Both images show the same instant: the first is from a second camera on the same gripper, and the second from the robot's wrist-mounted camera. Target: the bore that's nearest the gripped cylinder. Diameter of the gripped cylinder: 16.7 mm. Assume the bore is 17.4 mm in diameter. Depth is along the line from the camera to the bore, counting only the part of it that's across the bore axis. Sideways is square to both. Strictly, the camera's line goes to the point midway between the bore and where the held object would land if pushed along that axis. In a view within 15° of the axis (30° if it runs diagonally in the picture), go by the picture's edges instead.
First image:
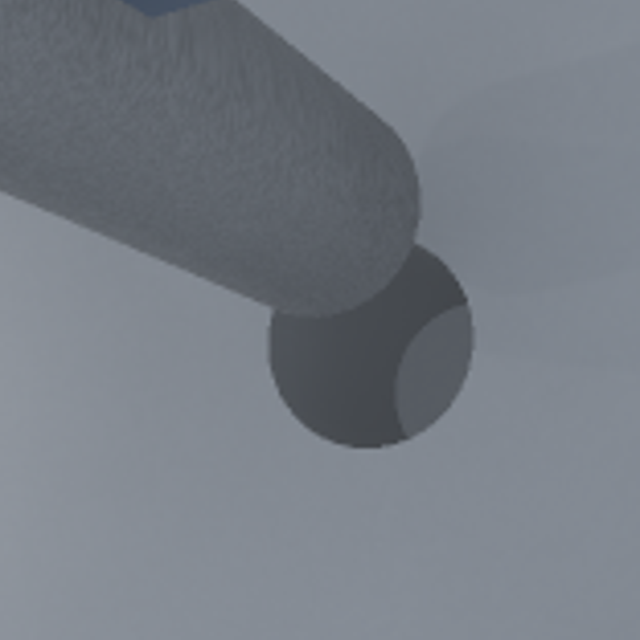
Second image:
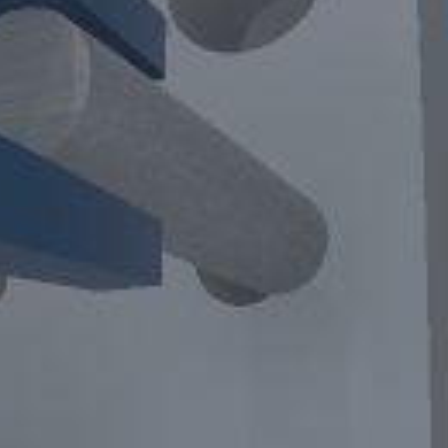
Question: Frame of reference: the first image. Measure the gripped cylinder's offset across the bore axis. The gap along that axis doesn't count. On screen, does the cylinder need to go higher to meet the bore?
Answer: No
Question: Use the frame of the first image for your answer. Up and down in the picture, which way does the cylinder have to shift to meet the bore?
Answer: Down
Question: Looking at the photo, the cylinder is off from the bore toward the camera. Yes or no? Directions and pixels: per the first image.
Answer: No
